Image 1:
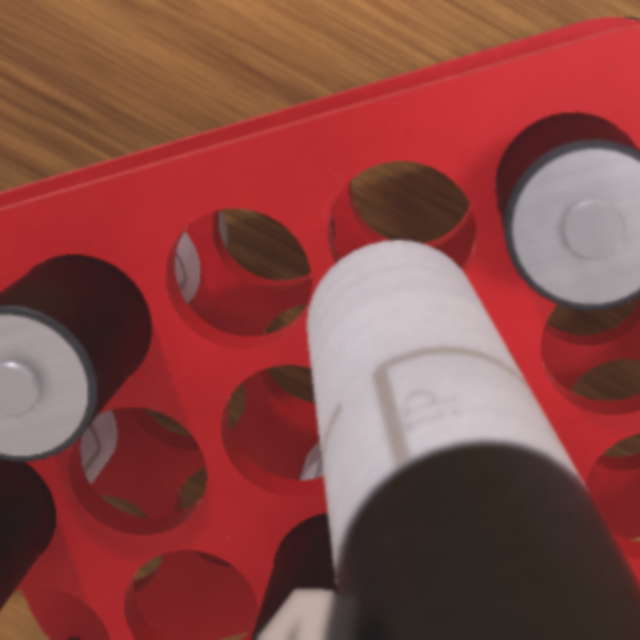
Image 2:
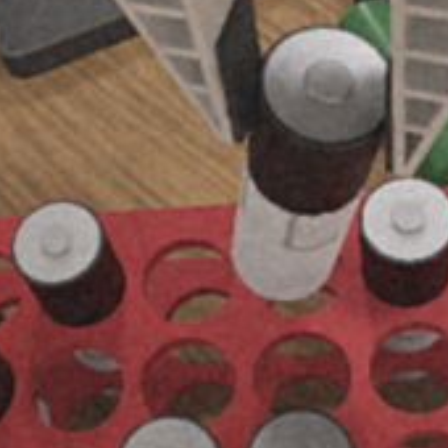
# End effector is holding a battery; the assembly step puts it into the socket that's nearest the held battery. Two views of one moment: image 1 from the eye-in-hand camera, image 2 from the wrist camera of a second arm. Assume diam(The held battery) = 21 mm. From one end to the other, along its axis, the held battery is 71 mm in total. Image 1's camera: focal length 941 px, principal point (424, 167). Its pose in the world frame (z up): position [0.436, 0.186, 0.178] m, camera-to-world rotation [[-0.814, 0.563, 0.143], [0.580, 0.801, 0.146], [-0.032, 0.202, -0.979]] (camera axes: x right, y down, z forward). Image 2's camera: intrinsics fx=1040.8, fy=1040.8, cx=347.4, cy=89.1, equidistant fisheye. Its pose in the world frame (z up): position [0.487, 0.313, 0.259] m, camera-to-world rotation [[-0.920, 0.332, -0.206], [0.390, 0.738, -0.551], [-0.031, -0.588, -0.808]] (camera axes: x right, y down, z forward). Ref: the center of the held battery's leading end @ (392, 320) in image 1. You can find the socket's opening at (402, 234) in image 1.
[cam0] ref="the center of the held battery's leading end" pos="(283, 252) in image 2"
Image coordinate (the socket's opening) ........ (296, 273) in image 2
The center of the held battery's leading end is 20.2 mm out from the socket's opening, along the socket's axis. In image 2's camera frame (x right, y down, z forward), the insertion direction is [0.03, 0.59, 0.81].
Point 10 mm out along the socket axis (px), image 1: (397, 254)
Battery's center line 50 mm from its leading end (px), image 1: (486, 606)
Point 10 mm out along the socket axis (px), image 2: (293, 252)
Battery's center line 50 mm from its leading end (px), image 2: (312, 144)
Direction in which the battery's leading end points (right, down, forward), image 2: [-0.15, 0.49, 0.86]
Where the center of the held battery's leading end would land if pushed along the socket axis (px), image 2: (290, 293)
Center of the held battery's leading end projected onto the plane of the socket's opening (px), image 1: (402, 269)
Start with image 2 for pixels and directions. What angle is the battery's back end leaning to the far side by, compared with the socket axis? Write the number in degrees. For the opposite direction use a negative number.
-8.0
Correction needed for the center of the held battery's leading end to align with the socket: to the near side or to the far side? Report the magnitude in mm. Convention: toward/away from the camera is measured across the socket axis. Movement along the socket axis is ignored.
Far side, 5 mm
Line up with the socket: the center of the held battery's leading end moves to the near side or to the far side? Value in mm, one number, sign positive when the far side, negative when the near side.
5
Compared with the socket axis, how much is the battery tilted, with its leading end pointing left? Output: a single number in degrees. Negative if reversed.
9.1
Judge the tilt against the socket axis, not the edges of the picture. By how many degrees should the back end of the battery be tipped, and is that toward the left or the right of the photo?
9.1°, toward the left.
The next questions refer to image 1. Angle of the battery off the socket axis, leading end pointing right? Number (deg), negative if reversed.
-12.0
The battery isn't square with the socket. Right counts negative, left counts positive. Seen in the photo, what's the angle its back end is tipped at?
-12.0°
